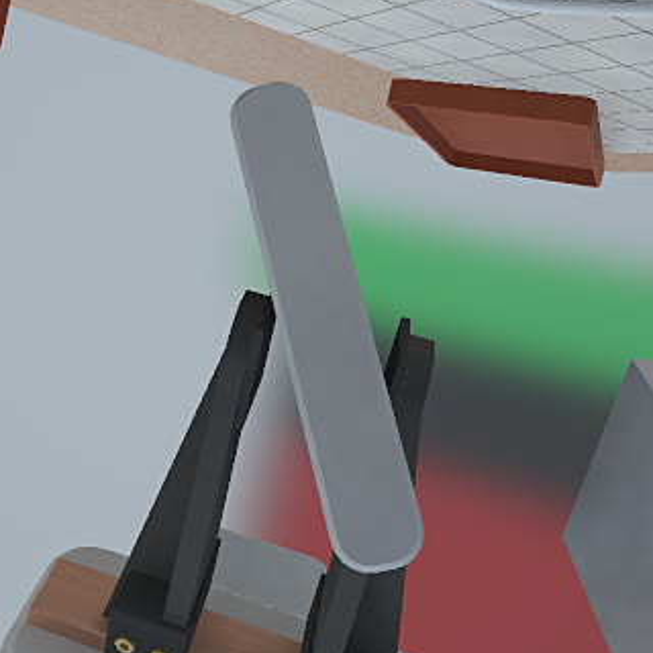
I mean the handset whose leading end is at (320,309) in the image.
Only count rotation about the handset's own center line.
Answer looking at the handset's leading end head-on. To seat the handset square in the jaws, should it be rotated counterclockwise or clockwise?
clockwise

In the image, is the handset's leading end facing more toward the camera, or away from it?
toward
